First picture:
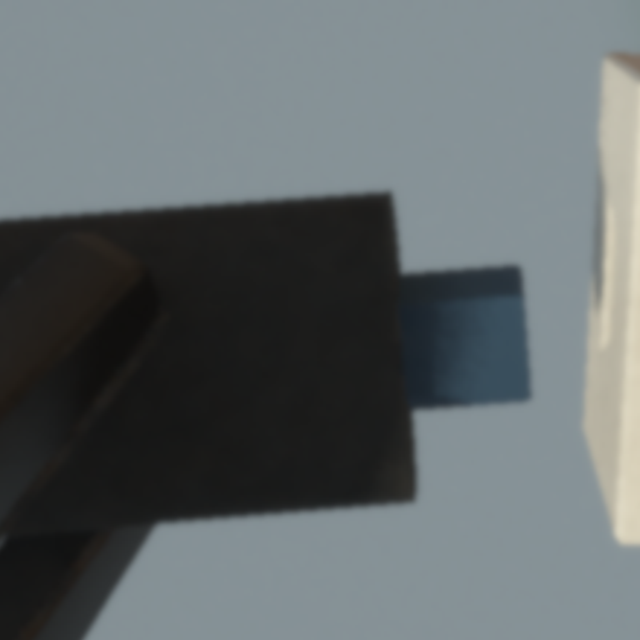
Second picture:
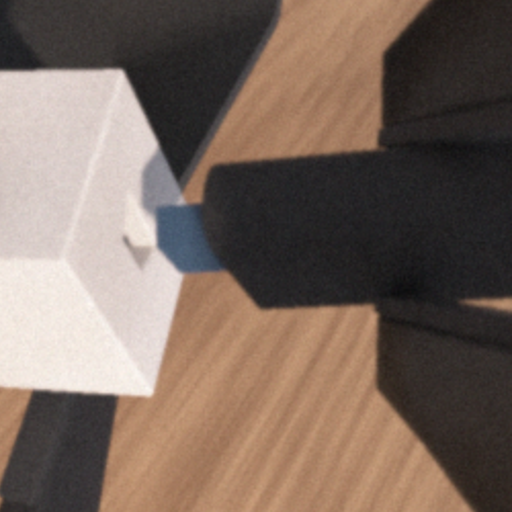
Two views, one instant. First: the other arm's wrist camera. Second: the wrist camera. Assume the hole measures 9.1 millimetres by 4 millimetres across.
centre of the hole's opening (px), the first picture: x=608, y=281
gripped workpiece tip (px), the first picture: x=527, y=337
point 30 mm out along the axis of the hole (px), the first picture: x=91, y=263
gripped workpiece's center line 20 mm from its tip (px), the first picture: x=179, y=364
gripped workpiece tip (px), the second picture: x=170, y=244
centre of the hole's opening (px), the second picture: x=138, y=238
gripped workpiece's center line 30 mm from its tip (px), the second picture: x=490, y=223
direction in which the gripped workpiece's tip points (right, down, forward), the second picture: [-0.94, 0.06, 0.35]
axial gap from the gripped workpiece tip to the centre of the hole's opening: 4.8 mm
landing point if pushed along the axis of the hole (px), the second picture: x=122, y=243
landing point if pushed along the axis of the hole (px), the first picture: x=610, y=339

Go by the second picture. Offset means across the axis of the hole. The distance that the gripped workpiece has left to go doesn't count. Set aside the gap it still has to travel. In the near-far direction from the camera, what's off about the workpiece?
It's too near the camera.

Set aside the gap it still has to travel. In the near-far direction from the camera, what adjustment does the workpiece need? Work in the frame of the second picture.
Move it farther from the camera.

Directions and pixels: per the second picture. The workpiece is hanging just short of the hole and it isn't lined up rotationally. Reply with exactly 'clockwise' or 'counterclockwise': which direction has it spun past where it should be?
counterclockwise

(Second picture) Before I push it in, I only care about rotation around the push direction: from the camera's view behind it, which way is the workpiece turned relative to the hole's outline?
Counterclockwise

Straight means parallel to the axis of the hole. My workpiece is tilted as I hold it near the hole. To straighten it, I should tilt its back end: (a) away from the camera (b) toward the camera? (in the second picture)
a

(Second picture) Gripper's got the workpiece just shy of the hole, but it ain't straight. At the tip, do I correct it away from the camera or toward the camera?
Toward

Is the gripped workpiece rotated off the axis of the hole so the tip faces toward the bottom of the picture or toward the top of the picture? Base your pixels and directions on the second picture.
down

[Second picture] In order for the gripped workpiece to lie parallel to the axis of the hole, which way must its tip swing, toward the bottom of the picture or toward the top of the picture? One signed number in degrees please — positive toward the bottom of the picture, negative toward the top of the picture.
-4.9
